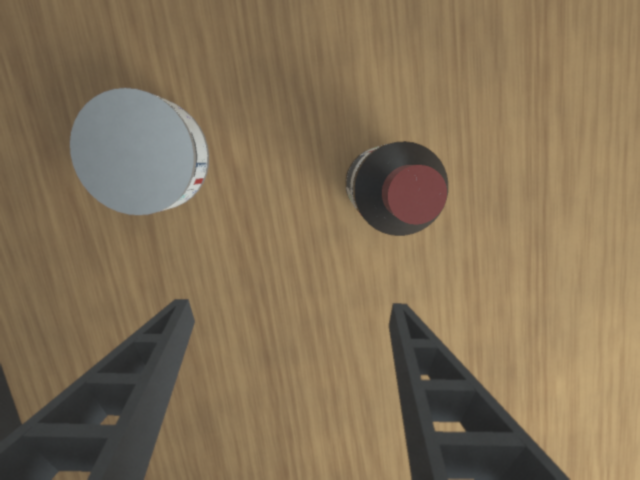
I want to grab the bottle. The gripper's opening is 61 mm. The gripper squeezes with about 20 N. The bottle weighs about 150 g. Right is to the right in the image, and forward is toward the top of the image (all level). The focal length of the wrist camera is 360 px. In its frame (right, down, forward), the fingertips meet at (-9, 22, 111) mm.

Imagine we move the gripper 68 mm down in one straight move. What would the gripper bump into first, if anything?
Nothing

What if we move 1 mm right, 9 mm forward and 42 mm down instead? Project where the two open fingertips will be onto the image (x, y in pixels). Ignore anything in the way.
(228, 248) and (374, 251)

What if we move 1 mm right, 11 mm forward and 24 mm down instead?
(214, 256) and (381, 259)

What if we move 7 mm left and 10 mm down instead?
(181, 299) and (364, 302)

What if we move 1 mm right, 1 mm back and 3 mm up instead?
(191, 316) and (394, 320)
